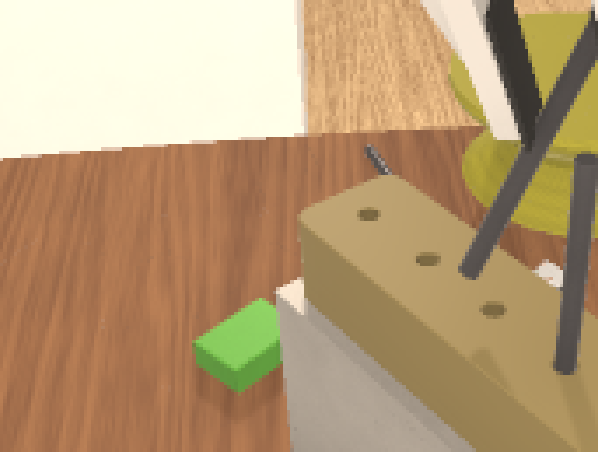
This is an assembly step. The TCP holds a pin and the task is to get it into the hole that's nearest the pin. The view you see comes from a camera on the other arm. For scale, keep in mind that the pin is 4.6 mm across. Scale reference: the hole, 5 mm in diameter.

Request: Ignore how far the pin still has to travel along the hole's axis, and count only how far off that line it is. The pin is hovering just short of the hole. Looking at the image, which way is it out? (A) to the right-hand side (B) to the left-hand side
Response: B
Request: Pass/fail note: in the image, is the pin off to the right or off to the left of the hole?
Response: Off to the left
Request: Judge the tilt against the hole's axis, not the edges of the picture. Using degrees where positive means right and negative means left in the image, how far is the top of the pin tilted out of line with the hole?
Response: 20°
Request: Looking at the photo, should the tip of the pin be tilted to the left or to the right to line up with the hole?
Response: To the right.
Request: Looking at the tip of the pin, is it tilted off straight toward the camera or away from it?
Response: Away
